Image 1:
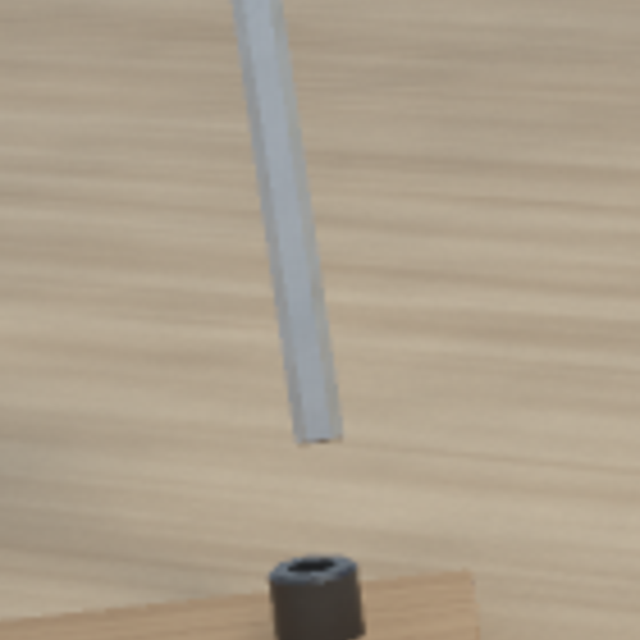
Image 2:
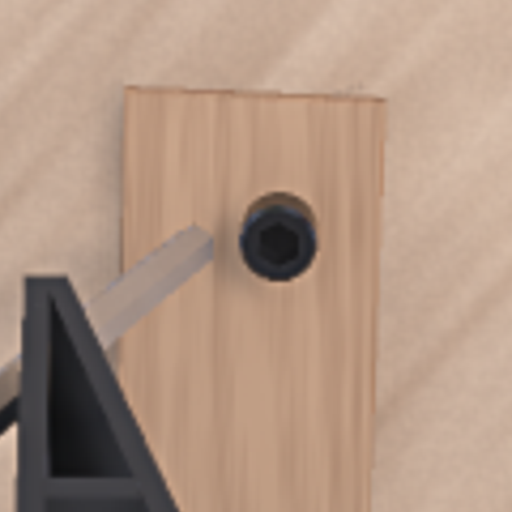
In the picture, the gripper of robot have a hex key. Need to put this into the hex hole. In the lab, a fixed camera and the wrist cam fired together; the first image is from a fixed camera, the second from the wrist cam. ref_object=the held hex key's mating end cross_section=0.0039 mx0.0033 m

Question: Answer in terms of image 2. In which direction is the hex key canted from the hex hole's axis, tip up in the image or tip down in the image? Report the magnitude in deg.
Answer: 1 degree up
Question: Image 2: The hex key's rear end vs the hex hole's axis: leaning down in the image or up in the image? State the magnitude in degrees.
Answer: 1 degree down
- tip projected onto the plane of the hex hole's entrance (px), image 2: [201, 223]
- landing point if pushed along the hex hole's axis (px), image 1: [332, 539]
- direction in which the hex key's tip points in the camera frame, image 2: [0.37, -0.12, 0.92]
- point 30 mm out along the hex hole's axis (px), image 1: [264, 183]
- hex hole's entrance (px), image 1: [312, 566]
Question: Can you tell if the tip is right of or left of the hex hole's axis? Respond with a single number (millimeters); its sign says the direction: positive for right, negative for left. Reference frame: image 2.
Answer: -6.9
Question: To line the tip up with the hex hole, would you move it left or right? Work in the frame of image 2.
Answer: right
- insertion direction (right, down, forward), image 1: [0.08, 0.94, 0.34]
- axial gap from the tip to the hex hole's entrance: 7.8 mm
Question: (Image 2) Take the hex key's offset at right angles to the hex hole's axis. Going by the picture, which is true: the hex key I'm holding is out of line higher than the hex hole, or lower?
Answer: higher
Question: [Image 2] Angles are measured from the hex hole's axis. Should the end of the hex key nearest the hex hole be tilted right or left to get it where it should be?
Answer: left
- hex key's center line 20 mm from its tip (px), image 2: [114, 310]
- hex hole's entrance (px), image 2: [278, 244]
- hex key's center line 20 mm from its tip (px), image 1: [283, 185]
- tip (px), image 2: [195, 245]
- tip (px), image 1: [320, 443]
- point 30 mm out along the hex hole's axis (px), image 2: [267, 342]
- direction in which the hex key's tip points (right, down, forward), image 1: [0.13, 0.99, 0.08]
